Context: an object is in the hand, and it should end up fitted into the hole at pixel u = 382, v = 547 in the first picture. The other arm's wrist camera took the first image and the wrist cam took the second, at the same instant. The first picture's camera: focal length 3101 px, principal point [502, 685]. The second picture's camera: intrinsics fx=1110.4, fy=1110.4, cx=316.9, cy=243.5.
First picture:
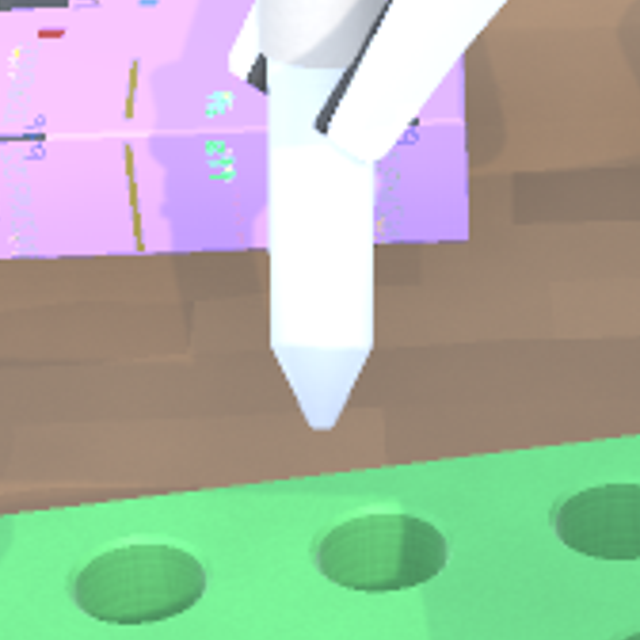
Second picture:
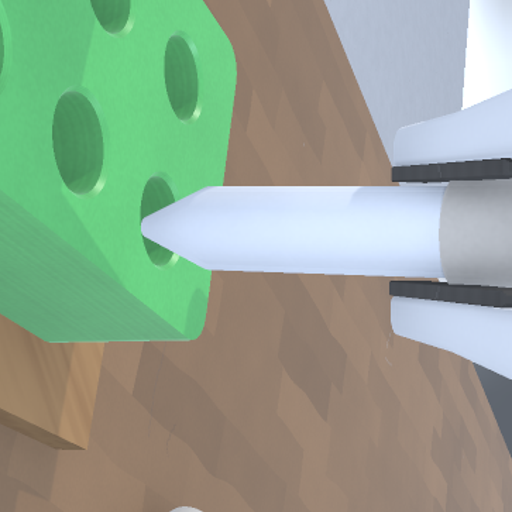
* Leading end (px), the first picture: [321, 423]
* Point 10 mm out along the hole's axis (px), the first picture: [377, 474]
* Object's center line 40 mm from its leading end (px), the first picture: [321, 89]
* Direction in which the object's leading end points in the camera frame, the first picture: [-0.03, 0.84, 0.54]
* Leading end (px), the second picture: [146, 226]
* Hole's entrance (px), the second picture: [82, 142]
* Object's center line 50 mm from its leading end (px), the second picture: [495, 232]
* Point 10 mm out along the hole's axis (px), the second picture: [146, 137]
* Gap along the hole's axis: 9.7 mm
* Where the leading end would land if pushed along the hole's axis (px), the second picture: [85, 230]
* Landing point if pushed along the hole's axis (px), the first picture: [327, 492]
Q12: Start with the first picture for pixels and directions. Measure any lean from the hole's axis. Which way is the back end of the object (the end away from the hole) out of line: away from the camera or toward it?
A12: Away from the camera
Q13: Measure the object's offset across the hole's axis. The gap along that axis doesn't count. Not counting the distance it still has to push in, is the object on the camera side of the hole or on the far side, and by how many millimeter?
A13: On the far side, 11.2 mm.
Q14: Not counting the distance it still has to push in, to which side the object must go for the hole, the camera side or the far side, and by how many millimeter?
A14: To the camera side, 11.2 mm.
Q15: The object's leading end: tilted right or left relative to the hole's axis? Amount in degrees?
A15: Left, 4°
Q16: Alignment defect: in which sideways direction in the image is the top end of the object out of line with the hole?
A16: Right
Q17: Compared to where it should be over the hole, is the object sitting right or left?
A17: left
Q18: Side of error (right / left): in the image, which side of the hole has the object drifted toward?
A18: Left
